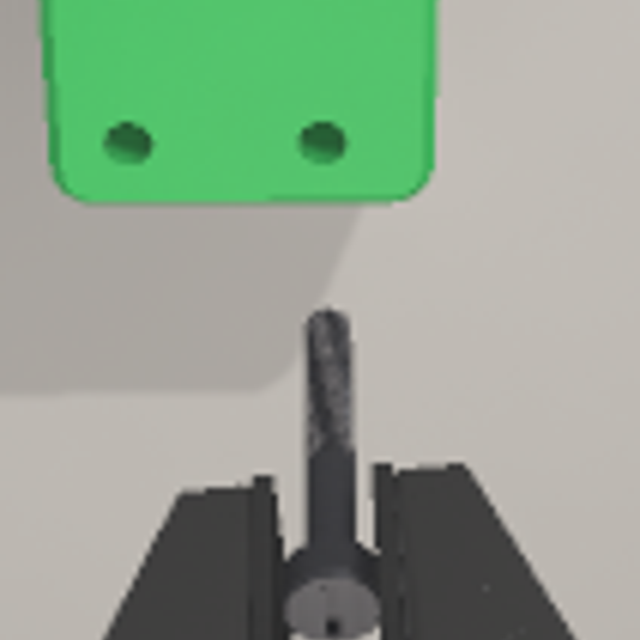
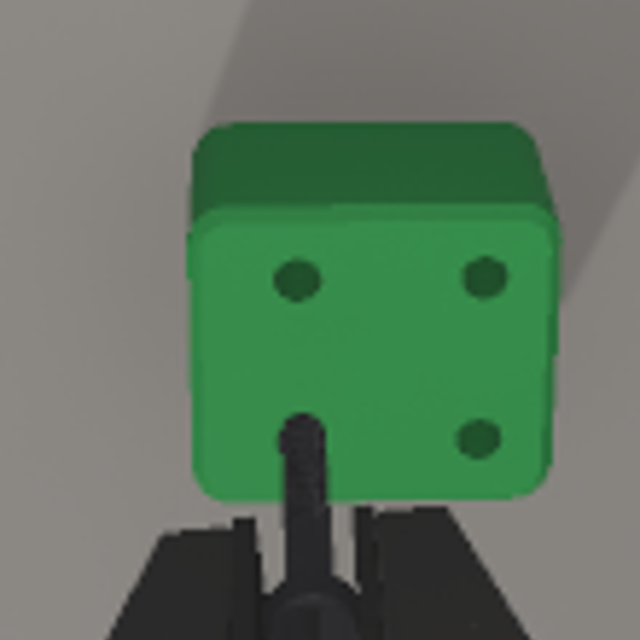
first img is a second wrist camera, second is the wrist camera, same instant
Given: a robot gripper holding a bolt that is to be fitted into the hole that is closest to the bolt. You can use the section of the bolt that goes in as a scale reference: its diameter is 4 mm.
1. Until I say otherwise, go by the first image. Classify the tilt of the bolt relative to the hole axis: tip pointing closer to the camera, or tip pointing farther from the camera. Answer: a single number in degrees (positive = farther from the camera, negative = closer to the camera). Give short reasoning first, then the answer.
If it were straight, the bolt would be seen about 35° from end-on
It's seen about 39° from end-on
Its tail end leans 39 - 35 = 4° farther from the camera, so its tip points closer to the camera
Answer: -4
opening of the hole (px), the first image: (322, 143)
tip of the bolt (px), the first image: (328, 326)
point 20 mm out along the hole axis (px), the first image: (324, 259)
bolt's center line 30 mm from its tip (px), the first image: (332, 582)
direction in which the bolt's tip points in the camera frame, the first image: [-0.02, -0.55, 0.83]
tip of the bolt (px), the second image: (302, 432)
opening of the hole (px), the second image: (297, 280)
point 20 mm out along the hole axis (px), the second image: (302, 380)
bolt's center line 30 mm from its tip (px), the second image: (312, 620)
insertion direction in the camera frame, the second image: [-0.04, -0.41, 0.91]
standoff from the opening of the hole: 29.6 mm
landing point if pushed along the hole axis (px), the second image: (296, 277)
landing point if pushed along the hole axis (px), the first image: (323, 146)

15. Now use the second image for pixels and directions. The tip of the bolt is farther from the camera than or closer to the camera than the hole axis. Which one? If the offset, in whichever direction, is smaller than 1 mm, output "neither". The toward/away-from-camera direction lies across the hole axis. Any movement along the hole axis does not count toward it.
neither
